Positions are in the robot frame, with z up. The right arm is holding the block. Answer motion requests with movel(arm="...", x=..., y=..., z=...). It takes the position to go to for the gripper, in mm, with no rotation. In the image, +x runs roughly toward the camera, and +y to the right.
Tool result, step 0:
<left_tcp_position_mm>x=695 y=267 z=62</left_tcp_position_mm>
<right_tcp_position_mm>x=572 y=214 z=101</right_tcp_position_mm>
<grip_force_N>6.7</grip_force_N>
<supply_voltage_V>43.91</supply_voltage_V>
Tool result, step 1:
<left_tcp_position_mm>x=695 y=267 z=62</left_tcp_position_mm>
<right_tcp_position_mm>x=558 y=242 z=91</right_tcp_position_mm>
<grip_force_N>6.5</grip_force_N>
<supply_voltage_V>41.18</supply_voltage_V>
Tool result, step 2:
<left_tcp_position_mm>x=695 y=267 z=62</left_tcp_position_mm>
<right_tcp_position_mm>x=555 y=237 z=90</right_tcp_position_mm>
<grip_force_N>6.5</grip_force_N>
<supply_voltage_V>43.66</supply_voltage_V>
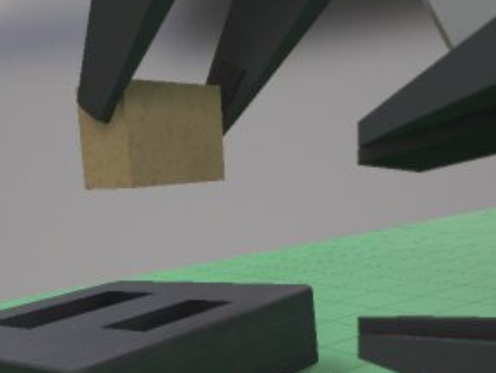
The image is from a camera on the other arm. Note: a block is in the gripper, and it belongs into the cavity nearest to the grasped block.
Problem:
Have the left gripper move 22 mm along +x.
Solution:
movel(arm="left", x=717, y=267, z=62)
